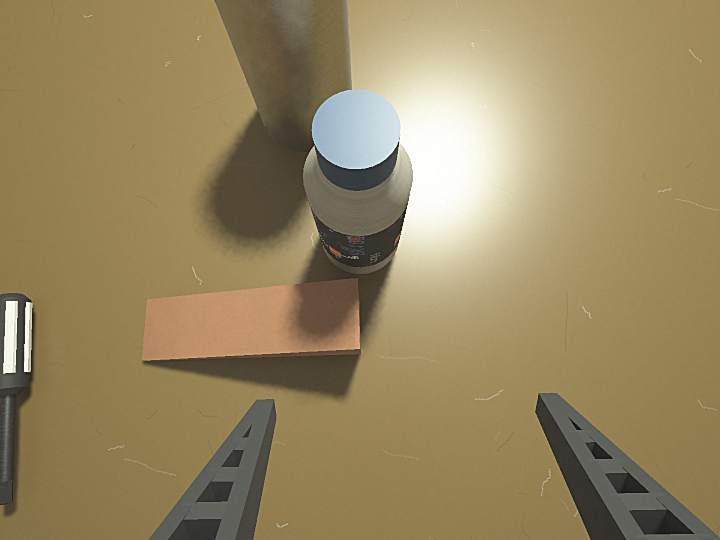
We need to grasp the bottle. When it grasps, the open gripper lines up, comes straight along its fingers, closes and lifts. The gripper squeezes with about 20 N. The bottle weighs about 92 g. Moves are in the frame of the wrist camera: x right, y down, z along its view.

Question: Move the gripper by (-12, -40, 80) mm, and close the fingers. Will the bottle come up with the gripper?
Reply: No.

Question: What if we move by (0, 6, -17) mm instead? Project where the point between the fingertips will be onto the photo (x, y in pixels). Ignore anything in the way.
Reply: (413, 453)

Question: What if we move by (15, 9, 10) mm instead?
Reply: (457, 428)

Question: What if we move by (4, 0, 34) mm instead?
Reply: (407, 374)

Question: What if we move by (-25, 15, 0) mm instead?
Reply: (306, 462)

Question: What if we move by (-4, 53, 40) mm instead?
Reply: (383, 525)

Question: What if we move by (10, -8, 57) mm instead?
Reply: (417, 339)

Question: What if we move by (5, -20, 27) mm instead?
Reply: (413, 317)

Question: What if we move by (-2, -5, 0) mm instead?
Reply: (399, 386)
